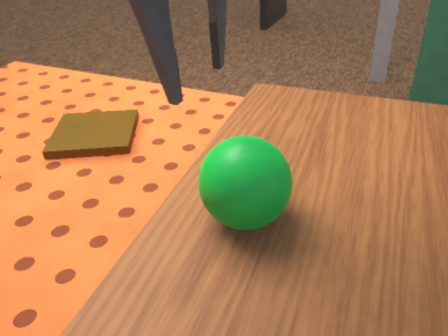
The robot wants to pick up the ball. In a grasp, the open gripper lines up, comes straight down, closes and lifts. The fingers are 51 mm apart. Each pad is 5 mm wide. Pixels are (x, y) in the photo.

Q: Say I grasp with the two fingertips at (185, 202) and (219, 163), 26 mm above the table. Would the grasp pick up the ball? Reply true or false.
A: false
